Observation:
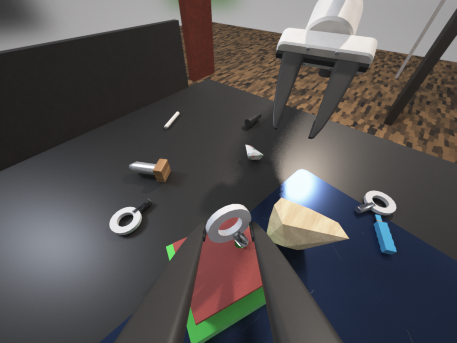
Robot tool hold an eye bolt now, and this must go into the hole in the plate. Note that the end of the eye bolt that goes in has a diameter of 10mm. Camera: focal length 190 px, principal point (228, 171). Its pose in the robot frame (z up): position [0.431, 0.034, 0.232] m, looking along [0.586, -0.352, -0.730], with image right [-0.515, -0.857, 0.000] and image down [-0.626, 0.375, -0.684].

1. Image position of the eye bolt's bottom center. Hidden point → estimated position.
(243, 242)

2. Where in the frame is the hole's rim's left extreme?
(234, 242)

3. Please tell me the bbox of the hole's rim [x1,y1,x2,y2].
[234, 237, 245, 248]

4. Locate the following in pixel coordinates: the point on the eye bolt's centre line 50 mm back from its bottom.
(223, 217)

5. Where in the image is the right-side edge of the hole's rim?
(245, 243)

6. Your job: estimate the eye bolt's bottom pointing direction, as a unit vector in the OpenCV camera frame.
[0.36, 0.64, 0.68]

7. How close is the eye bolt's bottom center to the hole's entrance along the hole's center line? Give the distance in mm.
2 mm

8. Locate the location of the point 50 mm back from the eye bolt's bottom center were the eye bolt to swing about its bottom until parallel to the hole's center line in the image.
(247, 214)

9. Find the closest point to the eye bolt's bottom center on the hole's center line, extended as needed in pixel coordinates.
(239, 242)

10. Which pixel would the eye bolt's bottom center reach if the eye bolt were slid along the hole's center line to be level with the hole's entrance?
(243, 243)

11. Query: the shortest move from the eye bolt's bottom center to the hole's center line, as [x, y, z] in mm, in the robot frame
[1.8, 3.0, 0.0]

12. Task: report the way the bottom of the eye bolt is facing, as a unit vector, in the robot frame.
[-0.19, -0.31, -0.93]

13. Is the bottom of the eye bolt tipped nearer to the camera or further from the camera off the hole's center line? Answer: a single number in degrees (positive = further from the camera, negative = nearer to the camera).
4

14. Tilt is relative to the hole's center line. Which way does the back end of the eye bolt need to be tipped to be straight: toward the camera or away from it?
The back end needs to be tipped away from the camera.

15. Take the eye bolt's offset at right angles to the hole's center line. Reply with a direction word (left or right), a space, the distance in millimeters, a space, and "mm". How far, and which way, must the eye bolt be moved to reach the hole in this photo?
left 3 mm

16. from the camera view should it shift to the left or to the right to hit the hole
to the left

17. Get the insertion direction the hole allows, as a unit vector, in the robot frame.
[0.00, 0.00, -1.00]

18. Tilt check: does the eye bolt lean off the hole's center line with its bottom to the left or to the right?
Right

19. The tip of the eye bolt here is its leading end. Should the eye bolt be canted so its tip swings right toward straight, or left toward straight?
Left
